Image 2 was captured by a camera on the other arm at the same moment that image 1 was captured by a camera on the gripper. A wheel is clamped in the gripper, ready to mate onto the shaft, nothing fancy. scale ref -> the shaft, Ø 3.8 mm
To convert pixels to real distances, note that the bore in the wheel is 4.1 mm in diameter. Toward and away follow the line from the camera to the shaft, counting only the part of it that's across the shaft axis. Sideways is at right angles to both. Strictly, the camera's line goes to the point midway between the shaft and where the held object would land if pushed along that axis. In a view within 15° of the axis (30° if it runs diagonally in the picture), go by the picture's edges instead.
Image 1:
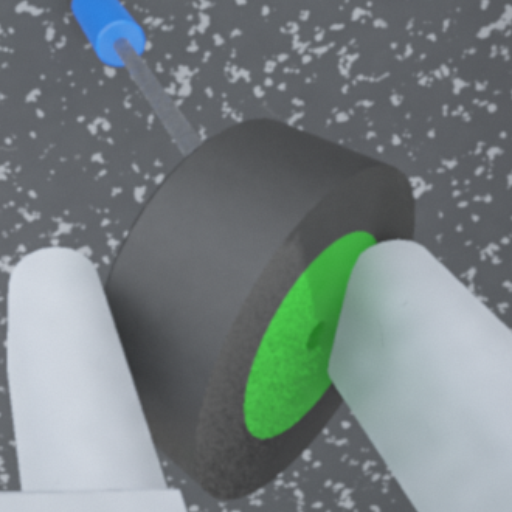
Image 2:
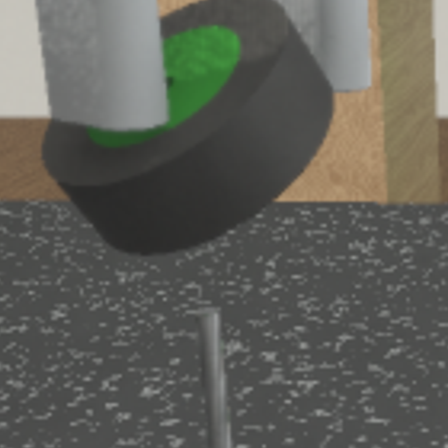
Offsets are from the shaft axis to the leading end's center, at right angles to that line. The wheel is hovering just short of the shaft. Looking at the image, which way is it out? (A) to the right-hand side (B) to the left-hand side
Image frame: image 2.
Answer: A
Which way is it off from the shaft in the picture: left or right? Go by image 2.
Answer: Right
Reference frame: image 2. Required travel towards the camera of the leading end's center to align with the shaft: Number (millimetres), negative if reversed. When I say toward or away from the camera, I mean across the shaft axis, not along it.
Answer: 6.7
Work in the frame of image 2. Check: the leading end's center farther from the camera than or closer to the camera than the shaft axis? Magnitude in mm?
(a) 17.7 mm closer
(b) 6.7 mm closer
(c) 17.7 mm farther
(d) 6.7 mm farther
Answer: d
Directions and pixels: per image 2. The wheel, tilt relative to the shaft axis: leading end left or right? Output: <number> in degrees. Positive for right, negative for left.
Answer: 27
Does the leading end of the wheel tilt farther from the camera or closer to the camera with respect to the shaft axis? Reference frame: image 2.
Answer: farther
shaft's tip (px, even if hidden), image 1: [202, 161]
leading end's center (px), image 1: [206, 268]
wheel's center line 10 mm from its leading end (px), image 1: [274, 310]
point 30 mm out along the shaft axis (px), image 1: [284, 280]
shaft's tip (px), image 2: [206, 310]
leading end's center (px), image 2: [216, 158]
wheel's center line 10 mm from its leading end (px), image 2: [182, 111]
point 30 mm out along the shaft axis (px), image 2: [188, 124]
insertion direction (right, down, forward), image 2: [0.02, 0.93, 0.37]
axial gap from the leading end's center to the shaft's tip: 23.1 mm
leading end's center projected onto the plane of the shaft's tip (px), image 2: [228, 297]
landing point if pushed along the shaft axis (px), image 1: [158, 180]
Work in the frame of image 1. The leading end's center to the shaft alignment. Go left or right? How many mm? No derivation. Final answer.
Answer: 7.6 mm right
